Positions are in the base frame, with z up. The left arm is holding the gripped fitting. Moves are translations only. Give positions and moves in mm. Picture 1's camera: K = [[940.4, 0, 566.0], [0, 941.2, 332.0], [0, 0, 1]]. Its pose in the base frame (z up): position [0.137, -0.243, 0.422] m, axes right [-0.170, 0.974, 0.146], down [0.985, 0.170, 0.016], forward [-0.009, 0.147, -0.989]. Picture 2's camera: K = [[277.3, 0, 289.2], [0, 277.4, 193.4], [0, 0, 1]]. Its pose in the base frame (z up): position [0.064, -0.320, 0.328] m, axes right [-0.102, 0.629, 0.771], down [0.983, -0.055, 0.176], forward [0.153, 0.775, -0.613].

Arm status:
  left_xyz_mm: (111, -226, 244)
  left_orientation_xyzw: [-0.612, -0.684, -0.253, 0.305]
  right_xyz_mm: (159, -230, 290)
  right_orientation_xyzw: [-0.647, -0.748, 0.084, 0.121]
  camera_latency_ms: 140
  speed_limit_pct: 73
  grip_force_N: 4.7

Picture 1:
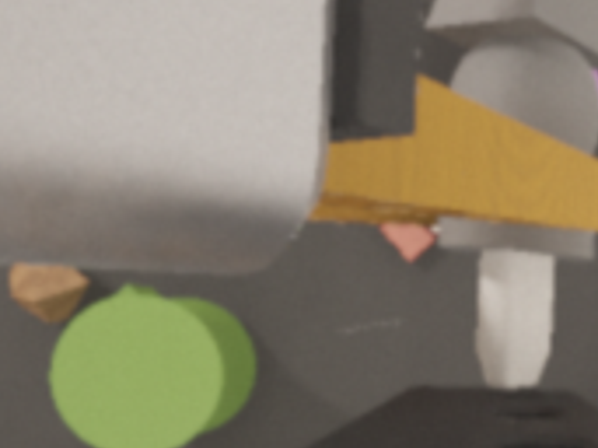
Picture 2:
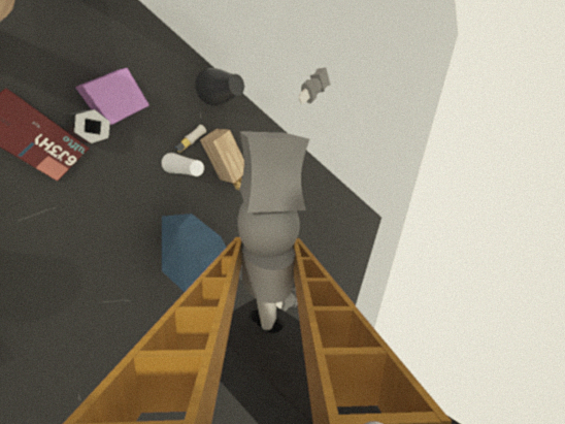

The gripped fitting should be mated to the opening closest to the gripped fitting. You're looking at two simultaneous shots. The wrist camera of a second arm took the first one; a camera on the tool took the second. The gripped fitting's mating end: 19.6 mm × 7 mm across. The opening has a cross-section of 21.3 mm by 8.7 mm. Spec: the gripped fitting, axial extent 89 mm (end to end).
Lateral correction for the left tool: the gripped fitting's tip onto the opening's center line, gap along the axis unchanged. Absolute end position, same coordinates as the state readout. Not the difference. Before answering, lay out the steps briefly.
Now at (111, -226, 244)
Move by (0, 2, -2)
x: 111 + 0 = 111
y: -226 + 2 = -224
z: 244 - 2 = 242
Answer: (111, -224, 242)
